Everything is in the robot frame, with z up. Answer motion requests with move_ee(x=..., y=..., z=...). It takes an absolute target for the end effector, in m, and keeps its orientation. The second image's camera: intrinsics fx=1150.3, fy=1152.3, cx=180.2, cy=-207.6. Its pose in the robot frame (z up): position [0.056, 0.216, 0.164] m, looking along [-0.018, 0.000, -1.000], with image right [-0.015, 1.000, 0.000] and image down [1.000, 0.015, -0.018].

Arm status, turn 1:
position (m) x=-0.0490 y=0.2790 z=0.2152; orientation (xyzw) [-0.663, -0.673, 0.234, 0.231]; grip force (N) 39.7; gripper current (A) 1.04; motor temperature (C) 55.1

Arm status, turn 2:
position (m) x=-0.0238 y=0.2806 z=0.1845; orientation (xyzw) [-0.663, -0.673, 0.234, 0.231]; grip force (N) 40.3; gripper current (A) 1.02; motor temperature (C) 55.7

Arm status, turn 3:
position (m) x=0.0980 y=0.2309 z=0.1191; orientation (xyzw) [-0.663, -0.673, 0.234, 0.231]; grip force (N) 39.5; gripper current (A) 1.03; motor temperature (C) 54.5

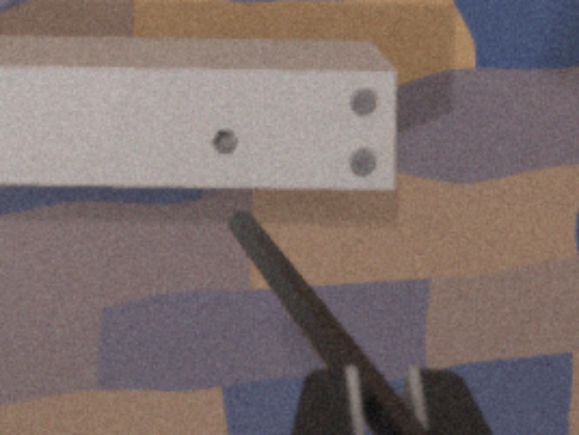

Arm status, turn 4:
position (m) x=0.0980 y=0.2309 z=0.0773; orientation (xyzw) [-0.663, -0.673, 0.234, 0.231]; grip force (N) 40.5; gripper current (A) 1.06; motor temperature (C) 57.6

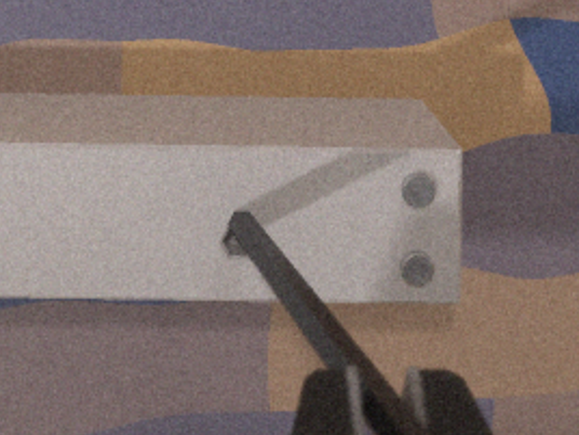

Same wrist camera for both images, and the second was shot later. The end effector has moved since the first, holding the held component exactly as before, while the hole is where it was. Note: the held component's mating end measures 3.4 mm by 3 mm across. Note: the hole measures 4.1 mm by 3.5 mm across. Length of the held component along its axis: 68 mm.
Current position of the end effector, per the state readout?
x=0.0980 y=0.2309 z=0.0773

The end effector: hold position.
move_ee(x=0.0980, y=0.2309, z=0.0773)

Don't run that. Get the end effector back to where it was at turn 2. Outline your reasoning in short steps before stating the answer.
Now at x=0.0980 y=0.2309 z=0.0773
Move by x=-0.1218 y=0.0497 z=0.1072
x: 0.0980 - 0.1218 = -0.0238
y: 0.2309 + 0.0497 = 0.2806
z: 0.0773 + 0.1072 = 0.1845
=> move_ee(x=-0.0238, y=0.2806, z=0.1845)
